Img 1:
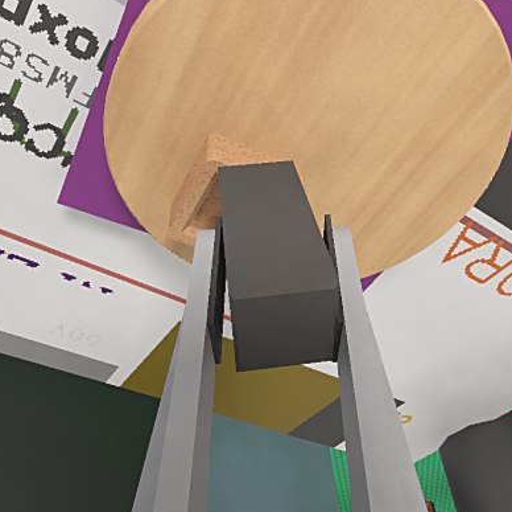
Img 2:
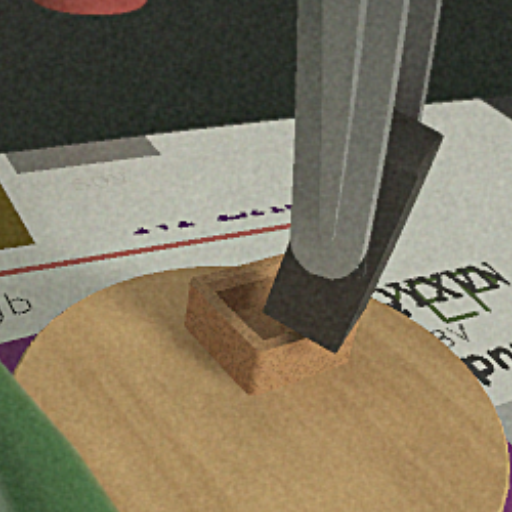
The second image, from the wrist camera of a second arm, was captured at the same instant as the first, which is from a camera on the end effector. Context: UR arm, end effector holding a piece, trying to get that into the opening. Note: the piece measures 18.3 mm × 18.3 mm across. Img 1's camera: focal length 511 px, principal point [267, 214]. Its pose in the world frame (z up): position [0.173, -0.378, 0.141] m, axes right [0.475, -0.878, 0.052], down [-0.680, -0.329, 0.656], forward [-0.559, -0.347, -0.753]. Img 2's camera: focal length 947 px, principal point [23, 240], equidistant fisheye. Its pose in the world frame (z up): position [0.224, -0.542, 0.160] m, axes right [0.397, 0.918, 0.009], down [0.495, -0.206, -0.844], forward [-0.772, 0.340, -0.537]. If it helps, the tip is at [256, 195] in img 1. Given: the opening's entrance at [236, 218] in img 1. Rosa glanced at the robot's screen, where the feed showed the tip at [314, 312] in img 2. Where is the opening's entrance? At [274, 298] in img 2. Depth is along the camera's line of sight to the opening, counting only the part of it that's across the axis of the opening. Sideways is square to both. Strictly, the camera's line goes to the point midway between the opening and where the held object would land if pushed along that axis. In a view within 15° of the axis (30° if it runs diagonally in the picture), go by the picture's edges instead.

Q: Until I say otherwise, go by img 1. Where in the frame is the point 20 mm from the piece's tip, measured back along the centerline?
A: [266, 238]

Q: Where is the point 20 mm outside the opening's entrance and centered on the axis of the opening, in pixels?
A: [237, 272]

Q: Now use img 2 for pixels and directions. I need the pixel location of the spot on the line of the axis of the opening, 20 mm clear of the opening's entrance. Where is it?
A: [288, 224]

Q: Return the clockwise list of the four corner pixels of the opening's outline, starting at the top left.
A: [215, 285], [283, 267], [333, 311], [264, 334]

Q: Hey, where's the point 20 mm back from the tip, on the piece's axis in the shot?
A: [343, 244]

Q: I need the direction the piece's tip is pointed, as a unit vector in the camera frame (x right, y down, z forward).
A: [-0.10, 0.74, 0.66]

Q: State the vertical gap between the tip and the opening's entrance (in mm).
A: 4.7

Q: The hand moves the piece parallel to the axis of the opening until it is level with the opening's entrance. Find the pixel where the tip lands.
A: [310, 329]

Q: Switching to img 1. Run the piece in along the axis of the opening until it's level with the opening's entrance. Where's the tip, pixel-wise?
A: [256, 183]

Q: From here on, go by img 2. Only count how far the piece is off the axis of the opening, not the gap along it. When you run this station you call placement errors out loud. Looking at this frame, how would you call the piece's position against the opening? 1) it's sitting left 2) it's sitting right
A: 2

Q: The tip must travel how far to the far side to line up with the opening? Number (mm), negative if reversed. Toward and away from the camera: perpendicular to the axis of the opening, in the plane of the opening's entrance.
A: 8.9

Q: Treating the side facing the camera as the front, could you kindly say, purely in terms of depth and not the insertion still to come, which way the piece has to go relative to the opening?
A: Toward the back

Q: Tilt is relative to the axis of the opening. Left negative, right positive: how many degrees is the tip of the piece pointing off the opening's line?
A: -8°

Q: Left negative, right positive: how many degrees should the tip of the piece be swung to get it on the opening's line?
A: 8°

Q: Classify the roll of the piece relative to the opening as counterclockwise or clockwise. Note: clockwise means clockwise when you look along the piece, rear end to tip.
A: Counterclockwise

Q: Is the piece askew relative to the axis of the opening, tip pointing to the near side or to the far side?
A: Far side

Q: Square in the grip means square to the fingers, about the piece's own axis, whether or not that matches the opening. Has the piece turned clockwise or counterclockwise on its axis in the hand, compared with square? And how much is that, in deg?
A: 1° counterclockwise

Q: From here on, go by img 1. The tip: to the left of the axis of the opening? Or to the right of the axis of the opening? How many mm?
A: 5.5 mm right

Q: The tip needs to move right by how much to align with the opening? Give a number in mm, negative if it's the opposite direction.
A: -5.5
